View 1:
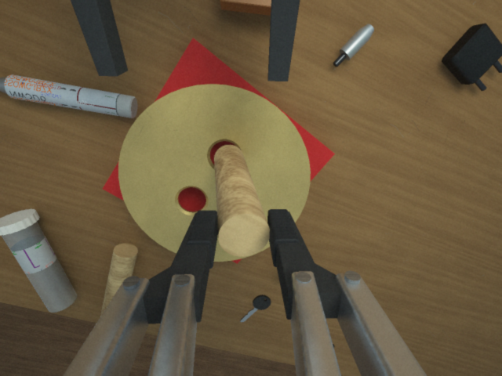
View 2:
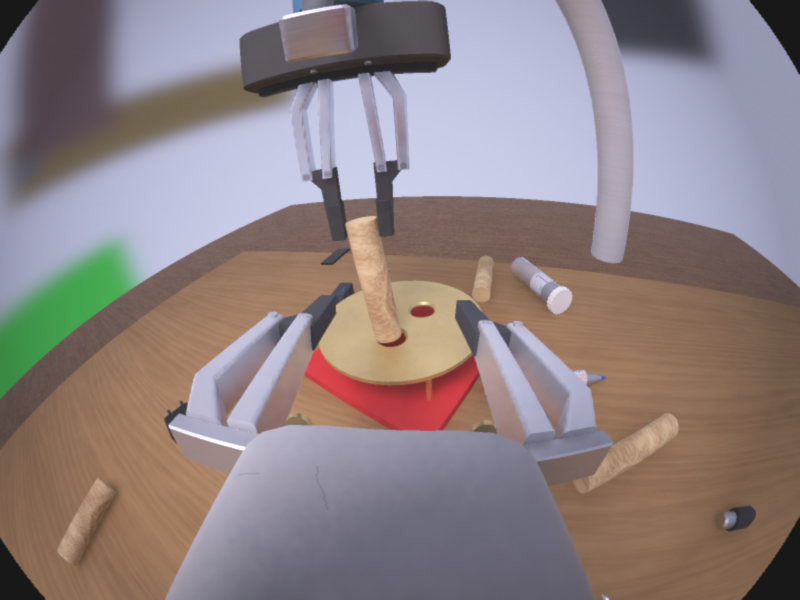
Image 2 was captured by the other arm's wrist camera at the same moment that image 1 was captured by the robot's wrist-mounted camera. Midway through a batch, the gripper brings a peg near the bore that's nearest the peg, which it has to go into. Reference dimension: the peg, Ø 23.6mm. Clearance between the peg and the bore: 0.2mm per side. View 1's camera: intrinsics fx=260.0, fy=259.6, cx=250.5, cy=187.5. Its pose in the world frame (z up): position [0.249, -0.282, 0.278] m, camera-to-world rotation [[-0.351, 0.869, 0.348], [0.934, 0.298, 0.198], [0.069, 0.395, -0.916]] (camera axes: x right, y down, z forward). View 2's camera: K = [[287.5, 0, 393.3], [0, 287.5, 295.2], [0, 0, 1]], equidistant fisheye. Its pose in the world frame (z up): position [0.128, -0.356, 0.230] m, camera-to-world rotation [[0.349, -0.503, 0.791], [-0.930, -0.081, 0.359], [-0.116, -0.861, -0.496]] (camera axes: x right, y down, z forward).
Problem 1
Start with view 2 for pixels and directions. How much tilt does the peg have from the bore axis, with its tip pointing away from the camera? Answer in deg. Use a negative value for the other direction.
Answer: -3
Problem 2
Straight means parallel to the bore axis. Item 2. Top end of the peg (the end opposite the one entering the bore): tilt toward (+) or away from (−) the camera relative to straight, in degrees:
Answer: -3°
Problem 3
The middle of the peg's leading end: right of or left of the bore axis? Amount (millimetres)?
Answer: 3.2 mm left
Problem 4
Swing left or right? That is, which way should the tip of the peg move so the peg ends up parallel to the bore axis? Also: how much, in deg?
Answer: 4° left
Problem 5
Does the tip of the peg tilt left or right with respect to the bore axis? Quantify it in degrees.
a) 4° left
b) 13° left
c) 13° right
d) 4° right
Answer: d
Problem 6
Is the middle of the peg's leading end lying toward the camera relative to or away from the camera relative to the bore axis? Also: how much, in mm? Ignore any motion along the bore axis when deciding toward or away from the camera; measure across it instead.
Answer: 2.1 mm away
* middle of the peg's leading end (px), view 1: (229, 159)
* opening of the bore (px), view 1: (224, 156)
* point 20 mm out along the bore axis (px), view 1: (224, 164)
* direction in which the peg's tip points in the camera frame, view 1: [-0.14, -0.44, 0.89]
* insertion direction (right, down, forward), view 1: [-0.07, -0.39, 0.92]
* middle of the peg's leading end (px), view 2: (388, 334)
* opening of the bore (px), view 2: (392, 336)
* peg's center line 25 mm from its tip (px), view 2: (382, 310)
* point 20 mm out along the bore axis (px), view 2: (389, 318)
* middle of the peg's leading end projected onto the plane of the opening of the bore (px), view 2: (388, 335)
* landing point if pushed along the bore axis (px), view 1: (229, 158)
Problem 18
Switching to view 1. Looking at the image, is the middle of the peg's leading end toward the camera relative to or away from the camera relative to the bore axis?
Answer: away
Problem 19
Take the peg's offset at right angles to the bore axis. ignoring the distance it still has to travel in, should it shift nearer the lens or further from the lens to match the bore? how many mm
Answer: nearer the lens, 1.5 mm
